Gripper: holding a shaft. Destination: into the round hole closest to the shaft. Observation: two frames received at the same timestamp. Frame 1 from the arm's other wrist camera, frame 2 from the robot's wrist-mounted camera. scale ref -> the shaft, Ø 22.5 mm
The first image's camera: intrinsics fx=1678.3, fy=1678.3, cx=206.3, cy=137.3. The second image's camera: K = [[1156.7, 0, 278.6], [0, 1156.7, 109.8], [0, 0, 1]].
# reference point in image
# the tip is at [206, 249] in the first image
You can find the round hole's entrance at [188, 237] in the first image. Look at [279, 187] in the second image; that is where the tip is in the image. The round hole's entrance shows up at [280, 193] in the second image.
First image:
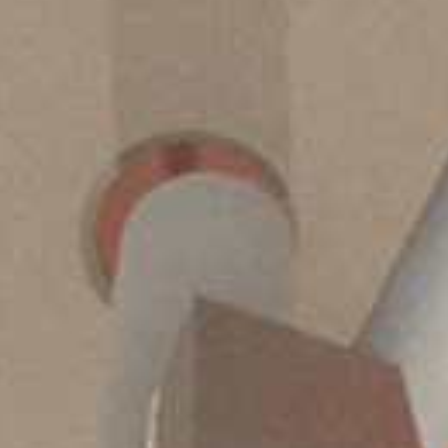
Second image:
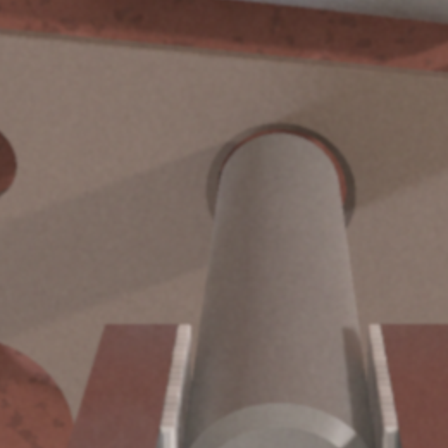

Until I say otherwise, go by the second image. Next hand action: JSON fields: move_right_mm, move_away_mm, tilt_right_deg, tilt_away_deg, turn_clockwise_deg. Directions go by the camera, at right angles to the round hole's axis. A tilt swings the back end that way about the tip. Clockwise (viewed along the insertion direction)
{"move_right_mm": 0.5, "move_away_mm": 2.5, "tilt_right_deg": -4, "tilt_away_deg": 3, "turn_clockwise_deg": 0}
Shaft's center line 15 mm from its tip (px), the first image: [206, 293]
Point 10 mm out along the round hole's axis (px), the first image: [187, 258]
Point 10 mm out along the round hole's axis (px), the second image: [275, 215]
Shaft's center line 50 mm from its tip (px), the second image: [279, 307]
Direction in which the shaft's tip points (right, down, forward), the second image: [0.00, -0.29, 0.96]
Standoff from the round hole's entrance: 3 mm
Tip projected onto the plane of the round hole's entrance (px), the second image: [280, 181]
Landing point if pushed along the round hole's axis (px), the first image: [206, 244]
